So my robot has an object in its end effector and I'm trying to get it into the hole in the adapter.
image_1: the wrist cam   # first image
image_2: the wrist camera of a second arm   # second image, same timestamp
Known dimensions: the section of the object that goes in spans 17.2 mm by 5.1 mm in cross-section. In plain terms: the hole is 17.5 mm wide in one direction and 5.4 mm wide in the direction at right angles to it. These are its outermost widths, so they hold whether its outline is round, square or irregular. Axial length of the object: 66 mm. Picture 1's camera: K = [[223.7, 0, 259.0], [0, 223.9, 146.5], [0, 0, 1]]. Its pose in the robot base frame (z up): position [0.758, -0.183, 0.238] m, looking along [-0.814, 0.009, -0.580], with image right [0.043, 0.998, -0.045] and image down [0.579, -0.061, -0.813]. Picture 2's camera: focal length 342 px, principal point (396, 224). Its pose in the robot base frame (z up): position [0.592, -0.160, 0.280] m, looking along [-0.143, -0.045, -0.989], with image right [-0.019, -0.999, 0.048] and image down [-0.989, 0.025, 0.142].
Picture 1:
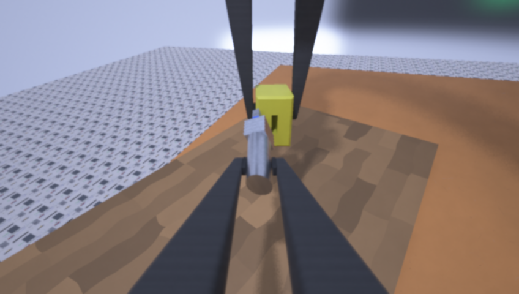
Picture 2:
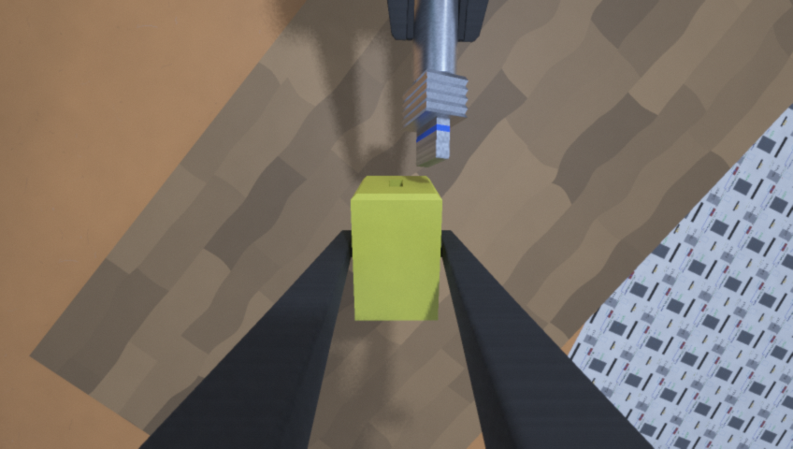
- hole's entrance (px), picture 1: (274, 124)
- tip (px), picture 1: (259, 117)
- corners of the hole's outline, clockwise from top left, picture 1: (271, 115), (277, 115), (277, 133), (271, 134)
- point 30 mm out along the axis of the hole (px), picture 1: (277, 139)
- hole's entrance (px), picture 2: (396, 182)
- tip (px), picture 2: (431, 162)
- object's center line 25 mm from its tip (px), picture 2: (432, 96)
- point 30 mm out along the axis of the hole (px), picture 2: (396, 104)
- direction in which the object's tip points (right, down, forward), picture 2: [-0.03, 1.00, -0.04]
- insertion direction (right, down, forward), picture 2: [0.00, 0.96, 0.28]
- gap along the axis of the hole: 9.2 mm
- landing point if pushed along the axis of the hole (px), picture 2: (430, 187)
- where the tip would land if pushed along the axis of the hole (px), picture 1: (259, 113)
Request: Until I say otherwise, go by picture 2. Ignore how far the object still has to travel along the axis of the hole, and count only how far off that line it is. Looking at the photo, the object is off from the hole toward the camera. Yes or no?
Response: Yes
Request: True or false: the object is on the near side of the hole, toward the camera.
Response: True
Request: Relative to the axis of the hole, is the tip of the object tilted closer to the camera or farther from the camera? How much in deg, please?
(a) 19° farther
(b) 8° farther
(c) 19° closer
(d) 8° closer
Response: c
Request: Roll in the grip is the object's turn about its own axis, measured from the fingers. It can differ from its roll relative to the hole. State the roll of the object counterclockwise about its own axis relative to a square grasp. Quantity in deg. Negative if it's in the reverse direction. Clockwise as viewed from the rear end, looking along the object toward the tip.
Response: 20
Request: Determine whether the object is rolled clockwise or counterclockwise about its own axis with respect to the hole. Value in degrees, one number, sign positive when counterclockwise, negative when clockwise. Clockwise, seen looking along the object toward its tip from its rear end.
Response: 20
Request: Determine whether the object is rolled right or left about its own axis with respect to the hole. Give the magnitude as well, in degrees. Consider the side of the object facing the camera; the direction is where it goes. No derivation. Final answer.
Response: 20° right
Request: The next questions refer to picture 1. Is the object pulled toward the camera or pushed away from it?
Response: pulled
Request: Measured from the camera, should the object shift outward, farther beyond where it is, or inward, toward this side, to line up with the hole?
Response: Outward
